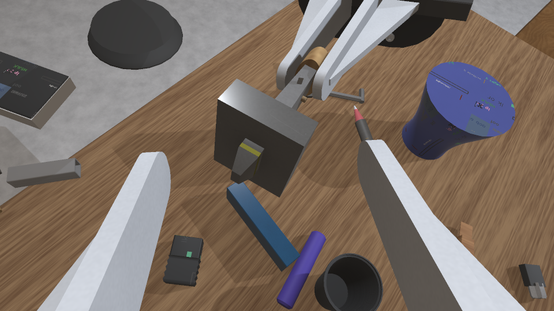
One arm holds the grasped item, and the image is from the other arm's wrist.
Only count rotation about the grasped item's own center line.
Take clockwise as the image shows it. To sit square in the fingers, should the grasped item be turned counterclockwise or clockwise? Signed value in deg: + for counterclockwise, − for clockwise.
18
